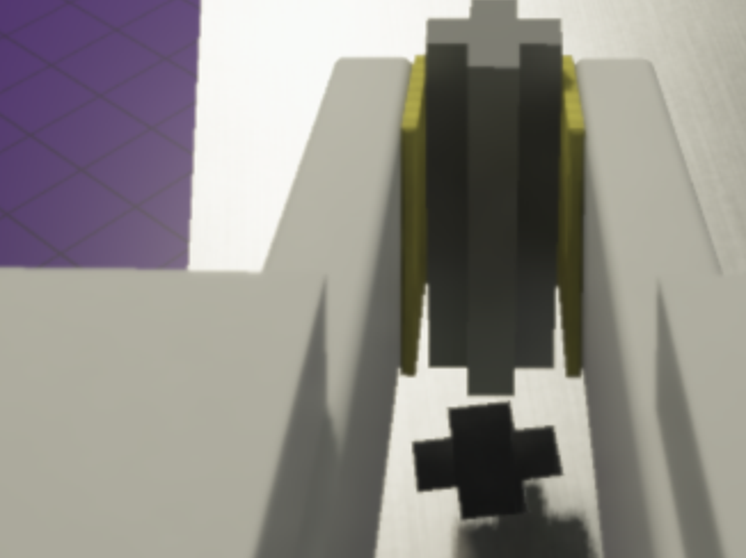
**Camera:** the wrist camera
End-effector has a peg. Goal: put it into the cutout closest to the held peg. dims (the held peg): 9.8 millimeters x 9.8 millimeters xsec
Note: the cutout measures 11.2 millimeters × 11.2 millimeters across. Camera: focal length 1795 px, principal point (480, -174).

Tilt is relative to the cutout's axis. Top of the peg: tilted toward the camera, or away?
Away
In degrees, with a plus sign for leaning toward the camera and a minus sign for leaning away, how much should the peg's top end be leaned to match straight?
+3°
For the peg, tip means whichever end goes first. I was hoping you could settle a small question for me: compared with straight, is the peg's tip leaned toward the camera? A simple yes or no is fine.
Yes
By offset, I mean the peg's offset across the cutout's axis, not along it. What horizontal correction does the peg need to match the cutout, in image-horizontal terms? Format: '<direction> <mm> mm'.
left 0.8 mm
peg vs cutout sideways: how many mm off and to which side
0.8 mm, right
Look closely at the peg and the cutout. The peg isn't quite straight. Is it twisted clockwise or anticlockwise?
clockwise
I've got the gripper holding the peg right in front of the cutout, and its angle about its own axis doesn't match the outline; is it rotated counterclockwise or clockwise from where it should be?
It's rotated 7° clockwise from where it should be.
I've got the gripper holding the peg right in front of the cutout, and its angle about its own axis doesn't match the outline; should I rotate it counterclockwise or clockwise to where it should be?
Rotate it 7° counterclockwise.
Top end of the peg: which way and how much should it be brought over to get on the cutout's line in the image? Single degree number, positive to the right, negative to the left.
-3°
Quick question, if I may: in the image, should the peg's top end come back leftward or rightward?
It should come back 3° leftward.
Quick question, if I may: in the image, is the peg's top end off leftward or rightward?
It is off 3° rightward.
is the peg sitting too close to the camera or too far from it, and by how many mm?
too far from the camera, 3.6 mm
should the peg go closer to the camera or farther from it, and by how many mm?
closer to the camera, 3.6 mm
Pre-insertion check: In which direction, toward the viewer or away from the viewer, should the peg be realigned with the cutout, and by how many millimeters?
Toward the viewer, 3.6 mm
